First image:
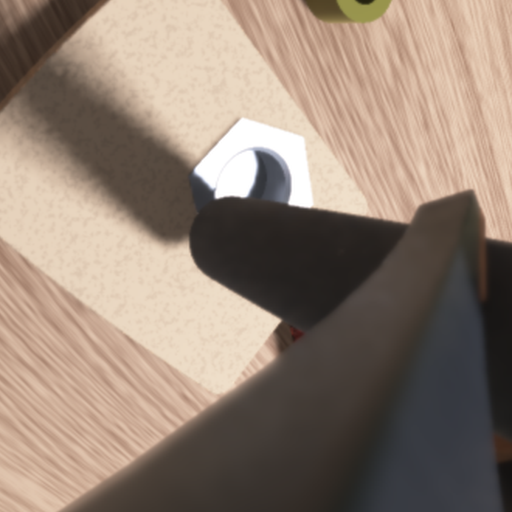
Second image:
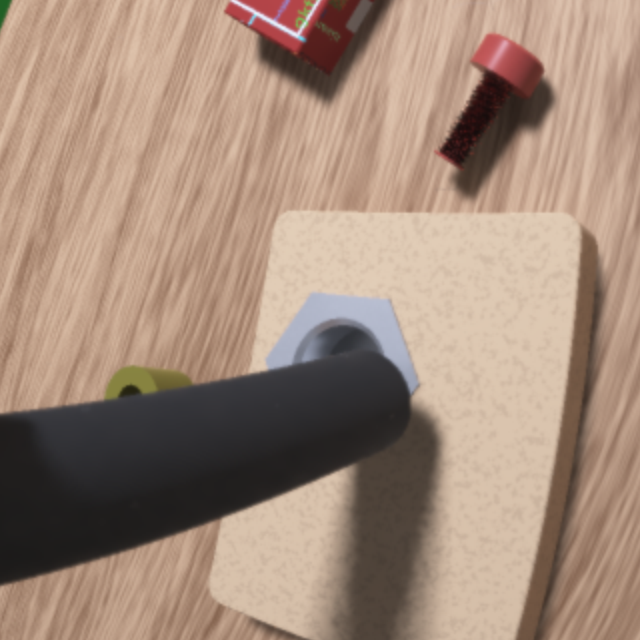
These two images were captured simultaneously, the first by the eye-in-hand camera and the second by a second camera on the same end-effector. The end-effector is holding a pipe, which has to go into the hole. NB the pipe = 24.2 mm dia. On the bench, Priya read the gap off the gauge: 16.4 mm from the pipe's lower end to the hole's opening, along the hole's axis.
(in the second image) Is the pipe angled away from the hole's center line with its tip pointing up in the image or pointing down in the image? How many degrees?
10° up
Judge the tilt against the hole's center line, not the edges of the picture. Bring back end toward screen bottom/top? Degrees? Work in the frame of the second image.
Toward screen top, 10°
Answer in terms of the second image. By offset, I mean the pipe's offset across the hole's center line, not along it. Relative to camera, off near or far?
Near
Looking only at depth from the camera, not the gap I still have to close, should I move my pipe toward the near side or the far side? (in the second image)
Toward the far side.
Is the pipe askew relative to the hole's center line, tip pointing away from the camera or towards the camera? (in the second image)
Towards
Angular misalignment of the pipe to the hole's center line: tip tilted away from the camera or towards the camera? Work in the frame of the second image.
Towards
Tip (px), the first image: (230, 239)
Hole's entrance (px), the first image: (254, 190)
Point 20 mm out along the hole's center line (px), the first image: (287, 204)
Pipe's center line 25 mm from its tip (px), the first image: (264, 251)
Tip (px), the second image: (363, 401)
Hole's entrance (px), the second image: (337, 371)
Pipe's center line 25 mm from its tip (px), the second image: (296, 424)
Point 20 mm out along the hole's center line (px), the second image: (293, 369)
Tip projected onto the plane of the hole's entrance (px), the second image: (395, 400)
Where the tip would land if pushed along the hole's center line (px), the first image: (207, 224)
